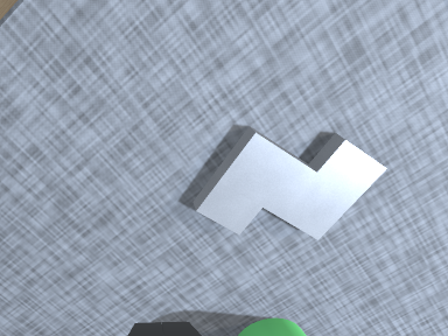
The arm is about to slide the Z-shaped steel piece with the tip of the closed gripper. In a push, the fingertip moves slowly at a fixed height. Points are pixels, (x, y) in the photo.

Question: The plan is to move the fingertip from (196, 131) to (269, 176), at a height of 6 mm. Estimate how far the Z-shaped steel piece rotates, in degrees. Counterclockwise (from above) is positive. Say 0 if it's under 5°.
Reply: 0
